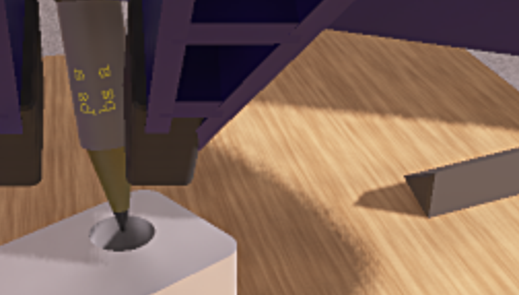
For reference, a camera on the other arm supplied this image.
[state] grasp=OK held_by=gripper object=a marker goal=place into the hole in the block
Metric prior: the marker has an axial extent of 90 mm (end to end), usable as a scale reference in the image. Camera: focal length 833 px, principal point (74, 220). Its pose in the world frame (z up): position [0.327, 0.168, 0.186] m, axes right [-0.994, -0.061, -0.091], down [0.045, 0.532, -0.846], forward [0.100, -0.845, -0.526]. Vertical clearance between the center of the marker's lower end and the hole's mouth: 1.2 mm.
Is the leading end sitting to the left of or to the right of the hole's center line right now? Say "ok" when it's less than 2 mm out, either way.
ok
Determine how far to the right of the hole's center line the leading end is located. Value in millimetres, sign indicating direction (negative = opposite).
0.5
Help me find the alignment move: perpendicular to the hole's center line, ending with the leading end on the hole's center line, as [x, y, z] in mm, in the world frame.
[0.5, -1.0, 0.0]
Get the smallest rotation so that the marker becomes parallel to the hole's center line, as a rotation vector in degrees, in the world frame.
[-10, -5, 0]
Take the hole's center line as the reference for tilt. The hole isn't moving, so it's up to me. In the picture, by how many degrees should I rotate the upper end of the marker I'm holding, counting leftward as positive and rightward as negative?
-4°
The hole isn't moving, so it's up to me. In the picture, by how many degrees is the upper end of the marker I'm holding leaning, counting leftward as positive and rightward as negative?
4°
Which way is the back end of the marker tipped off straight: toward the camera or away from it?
The back end is tipped away from the camera.
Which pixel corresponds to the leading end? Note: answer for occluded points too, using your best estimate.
(123, 230)
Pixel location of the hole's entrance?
(122, 232)
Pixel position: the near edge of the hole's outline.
(123, 251)
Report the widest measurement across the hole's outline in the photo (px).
66
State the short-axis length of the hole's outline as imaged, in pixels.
36
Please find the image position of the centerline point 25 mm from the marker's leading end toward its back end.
(108, 130)
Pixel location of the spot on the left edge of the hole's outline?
(89, 235)
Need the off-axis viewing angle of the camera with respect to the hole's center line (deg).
57
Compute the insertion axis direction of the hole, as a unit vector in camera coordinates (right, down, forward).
[0.09, 0.85, 0.53]
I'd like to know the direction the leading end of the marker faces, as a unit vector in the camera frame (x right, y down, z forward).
[0.16, 0.92, 0.37]
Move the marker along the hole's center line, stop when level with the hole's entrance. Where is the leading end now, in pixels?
(124, 234)
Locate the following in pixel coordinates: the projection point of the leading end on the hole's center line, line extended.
(121, 228)
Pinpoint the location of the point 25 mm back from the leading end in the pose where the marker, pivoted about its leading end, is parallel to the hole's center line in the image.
(117, 136)
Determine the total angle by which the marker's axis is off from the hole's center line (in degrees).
11
